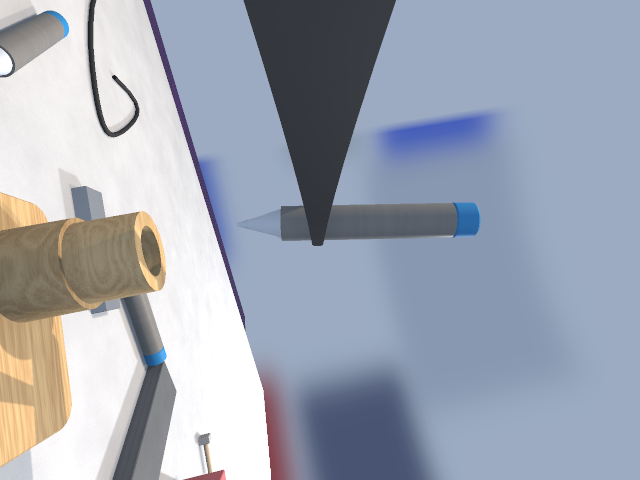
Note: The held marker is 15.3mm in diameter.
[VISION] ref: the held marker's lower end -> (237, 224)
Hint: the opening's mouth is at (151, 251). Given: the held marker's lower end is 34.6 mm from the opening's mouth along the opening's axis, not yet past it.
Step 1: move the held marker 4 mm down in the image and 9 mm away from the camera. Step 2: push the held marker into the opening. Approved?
No. That move goes the wrong way. Tilt the held marker's tail end 9° up in the image and 6° away from the camera, pivoting on its leading end. Shift the held marker 4 mm down in the image and 9 mm towards the camera. Then push it straight in.
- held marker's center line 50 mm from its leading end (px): (352, 222)
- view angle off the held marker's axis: 79°
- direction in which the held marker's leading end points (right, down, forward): [-1.00, 0.02, -0.01]
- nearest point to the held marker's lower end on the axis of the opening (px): (237, 235)
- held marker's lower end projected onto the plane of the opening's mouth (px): (156, 239)
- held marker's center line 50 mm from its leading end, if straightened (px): (348, 204)
